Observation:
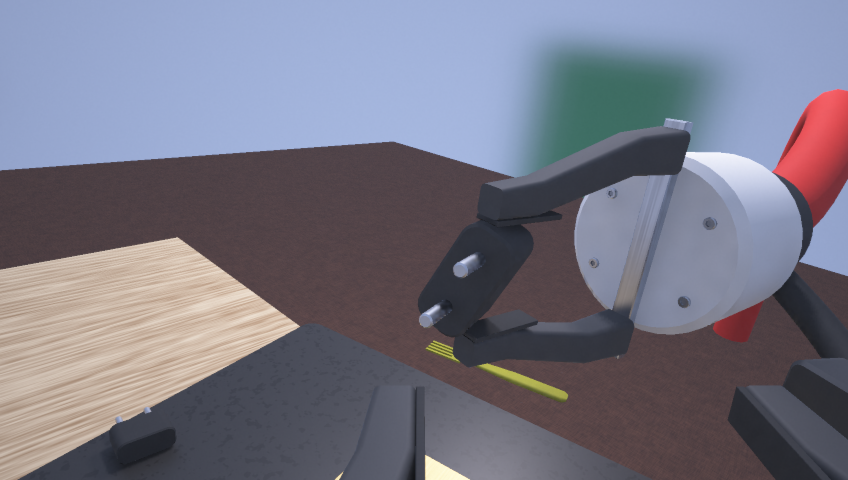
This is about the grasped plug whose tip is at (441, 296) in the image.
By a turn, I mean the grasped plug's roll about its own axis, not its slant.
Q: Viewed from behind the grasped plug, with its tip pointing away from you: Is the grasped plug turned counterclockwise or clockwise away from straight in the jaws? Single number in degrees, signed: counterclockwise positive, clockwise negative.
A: 23

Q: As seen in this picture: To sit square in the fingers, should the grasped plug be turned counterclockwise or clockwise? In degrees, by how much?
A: Counterclockwise, 23 degrees

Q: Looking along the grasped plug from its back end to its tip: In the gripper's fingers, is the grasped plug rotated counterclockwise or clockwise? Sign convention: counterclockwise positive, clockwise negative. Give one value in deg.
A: 23
